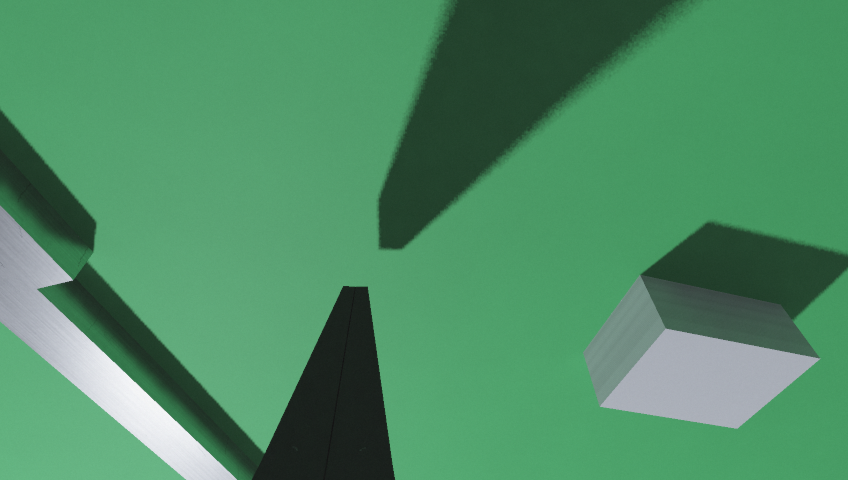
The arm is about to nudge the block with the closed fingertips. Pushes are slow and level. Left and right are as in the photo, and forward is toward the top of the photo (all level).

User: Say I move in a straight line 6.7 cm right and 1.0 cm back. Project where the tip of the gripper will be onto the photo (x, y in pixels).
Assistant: (667, 333)

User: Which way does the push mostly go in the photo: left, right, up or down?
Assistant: right

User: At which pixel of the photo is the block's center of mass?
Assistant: (690, 355)

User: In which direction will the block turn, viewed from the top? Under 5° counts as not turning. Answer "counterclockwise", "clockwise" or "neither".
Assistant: clockwise

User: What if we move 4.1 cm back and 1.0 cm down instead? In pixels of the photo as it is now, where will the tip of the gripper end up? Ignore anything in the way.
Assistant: (372, 383)

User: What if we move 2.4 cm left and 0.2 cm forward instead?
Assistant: (236, 298)
